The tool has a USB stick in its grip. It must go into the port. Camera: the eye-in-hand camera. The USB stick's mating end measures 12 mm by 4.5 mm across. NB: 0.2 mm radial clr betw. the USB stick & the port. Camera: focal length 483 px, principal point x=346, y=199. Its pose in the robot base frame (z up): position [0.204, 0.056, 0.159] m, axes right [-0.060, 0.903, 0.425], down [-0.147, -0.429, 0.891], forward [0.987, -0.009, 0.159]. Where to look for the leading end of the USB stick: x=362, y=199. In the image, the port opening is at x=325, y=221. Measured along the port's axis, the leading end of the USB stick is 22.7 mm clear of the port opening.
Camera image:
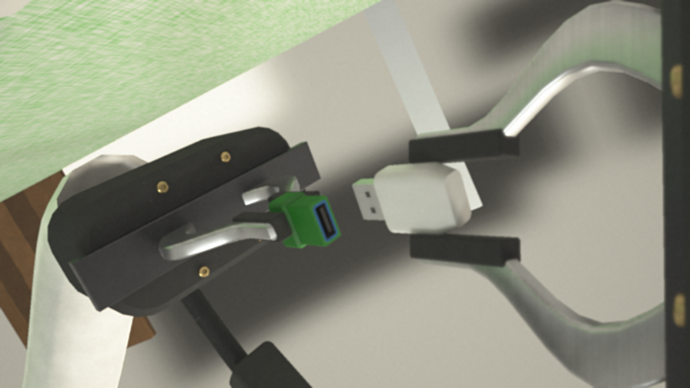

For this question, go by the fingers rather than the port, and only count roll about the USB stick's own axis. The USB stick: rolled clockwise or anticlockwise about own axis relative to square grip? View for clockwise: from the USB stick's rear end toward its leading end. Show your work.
Across its leading end, its midline runs from x=356, y=181 to x=368, y=216
Square in the fingers, that would run from x=361, y=180 to x=362, y=218
So it's rolled about 25° anticlockwise
So: Anticlockwise

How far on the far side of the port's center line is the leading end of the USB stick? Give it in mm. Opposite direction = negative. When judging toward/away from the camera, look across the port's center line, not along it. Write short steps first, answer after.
Leading end at x=362, y=199, port at x=325, y=221
Gap along the axis ≈ 22.7 mm
Pushed straight in, it lands at x=316, y=199
Its miss has a component of 9.7 px nearer to the camera
Scale that way ≈ 2.21 px/mm
Offset = 9.7 / 2.21 = 4.4 mm
So: -4.4

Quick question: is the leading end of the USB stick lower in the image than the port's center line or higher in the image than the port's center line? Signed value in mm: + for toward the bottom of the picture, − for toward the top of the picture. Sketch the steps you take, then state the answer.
Leading end at x=362, y=199, port at x=325, y=221
Gap along the axis ≈ 22.7 mm
Pushed straight in, it lands at x=316, y=199
Its miss has a component of 20.9 px toward the top of the picture
Scale that way ≈ 2.86 px/mm
Offset = 20.9 / 2.86 = 7.3 mm
So: -7.3

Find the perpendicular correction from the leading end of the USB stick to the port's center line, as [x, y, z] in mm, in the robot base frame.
[1.5, -0.4, 8.4]

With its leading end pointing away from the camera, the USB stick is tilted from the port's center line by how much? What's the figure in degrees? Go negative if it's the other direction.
0

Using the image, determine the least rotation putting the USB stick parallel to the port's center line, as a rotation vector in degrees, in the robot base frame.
[0, 0, 0]

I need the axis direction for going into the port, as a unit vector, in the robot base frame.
[0.77, -0.62, -0.16]

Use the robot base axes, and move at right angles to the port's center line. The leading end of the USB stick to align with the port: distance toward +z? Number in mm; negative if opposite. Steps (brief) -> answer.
Move toward the bottom of the picture ≈ 7.3 mm, along [-0.17, -0.44, 0.88]
Move further from the camera ≈ 4.4 mm, along [0.62, 0.65, 0.44]
z: 7.3 × 0.88 + 4.4 × 0.44 = 8.4 mm
So: +8.4

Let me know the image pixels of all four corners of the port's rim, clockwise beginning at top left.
x=314, y=208, x=324, y=202, x=336, y=233, x=326, y=239

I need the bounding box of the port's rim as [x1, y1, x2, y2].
[314, 202, 336, 239]

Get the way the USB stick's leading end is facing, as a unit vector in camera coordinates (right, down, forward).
[-0.68, 0.01, 0.74]

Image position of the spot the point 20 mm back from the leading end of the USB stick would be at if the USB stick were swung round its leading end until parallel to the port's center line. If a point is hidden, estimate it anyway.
x=411, y=198

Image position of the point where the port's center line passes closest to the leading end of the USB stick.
x=371, y=222
